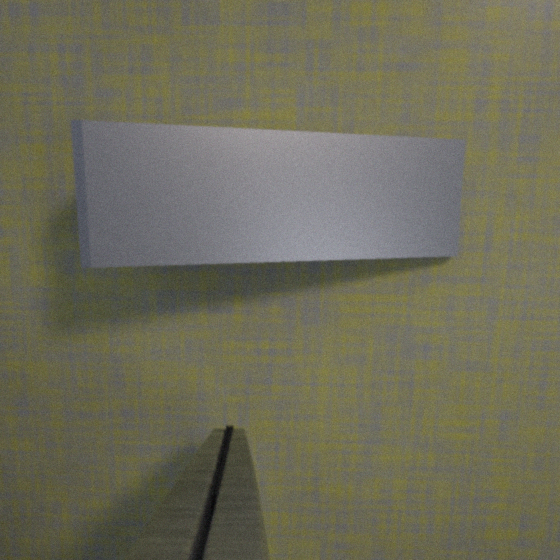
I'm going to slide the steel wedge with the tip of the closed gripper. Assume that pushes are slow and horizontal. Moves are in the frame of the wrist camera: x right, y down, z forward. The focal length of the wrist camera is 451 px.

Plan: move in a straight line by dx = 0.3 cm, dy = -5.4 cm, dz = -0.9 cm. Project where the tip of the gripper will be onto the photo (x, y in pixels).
[240, 227]

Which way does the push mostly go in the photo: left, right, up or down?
up

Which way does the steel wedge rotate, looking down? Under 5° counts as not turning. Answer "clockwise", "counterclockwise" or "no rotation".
no rotation

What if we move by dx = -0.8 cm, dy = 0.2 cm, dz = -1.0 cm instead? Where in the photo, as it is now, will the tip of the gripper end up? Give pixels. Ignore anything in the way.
[189, 485]

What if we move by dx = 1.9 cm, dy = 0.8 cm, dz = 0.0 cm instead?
[313, 489]
